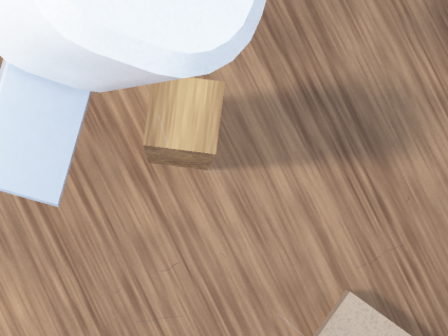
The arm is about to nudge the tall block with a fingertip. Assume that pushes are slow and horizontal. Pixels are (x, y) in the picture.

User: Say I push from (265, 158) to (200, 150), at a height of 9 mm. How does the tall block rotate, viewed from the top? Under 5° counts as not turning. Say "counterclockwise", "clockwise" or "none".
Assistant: clockwise

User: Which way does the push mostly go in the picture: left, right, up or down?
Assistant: left
